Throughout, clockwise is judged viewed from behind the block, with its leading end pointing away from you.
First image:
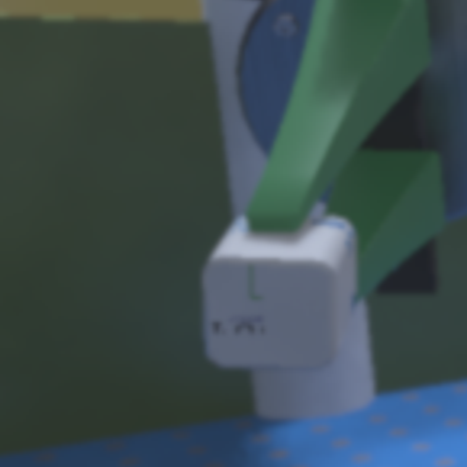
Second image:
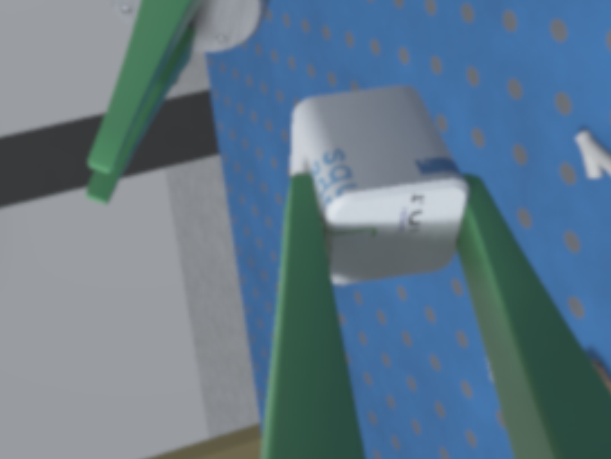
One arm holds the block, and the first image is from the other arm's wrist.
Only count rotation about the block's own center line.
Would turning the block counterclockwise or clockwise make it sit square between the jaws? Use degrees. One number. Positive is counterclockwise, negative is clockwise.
-5
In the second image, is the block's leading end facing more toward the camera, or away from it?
Away
